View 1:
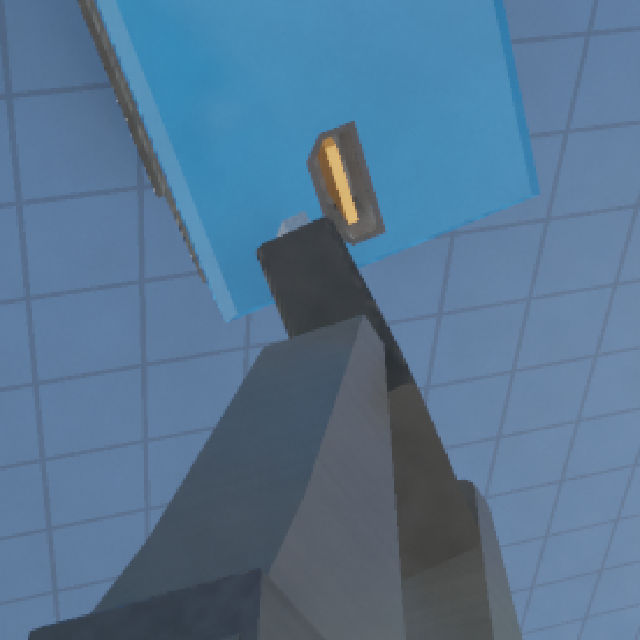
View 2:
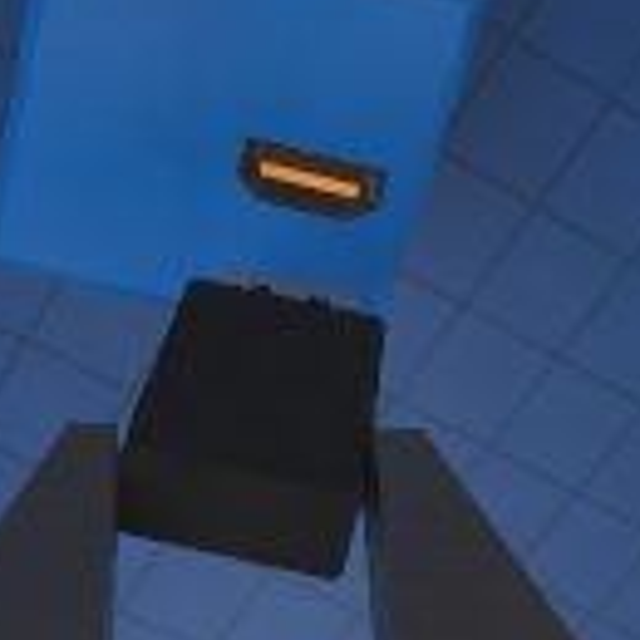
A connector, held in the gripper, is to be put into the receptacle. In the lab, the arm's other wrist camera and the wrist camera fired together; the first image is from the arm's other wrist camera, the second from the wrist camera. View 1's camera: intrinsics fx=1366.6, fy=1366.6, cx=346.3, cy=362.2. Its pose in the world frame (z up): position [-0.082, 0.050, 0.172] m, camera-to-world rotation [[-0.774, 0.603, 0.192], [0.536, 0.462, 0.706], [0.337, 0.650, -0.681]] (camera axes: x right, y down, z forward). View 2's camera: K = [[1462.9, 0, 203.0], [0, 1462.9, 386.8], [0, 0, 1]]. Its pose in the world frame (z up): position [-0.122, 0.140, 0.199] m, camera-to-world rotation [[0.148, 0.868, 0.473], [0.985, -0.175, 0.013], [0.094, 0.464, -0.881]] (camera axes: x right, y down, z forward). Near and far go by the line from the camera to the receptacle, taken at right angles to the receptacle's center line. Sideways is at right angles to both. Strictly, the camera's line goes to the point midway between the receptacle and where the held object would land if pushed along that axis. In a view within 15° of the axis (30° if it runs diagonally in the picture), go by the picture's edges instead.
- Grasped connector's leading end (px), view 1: [308, 269]
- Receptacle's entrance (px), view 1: [344, 188]
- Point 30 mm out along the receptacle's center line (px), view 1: [432, 318]
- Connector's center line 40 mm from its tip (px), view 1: [397, 465]
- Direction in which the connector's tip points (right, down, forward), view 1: [-0.22, -0.49, 0.84]
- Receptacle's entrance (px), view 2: [309, 182]
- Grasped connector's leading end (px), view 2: [290, 296]
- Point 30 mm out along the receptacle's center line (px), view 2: [317, 282]
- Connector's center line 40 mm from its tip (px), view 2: [238, 494]
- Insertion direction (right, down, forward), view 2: [0.04, -0.44, 0.90]
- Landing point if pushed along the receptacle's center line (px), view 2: [289, 253]
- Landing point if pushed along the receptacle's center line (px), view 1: [277, 215]

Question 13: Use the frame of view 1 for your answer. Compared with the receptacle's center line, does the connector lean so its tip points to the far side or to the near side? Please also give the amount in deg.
Far side, 7°

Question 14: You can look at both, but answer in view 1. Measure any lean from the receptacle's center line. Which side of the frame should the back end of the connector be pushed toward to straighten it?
Right

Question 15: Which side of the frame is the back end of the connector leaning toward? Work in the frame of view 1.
Left

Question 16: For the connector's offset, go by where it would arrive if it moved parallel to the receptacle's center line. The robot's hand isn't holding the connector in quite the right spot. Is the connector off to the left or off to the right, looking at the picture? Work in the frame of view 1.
It's off to the left.

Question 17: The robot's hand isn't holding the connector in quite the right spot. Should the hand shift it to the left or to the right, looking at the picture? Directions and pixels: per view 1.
It should shift it to the right.

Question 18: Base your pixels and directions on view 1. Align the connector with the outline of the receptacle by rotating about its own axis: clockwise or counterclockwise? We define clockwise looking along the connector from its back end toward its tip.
Clockwise

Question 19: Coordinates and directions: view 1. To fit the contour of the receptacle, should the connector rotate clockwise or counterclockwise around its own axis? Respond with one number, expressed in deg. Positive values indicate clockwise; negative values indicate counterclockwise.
5

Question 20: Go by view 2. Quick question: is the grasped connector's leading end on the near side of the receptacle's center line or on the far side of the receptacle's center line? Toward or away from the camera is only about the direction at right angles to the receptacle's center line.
Far side

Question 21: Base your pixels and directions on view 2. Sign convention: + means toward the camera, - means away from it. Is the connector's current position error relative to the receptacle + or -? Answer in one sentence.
The error is -.
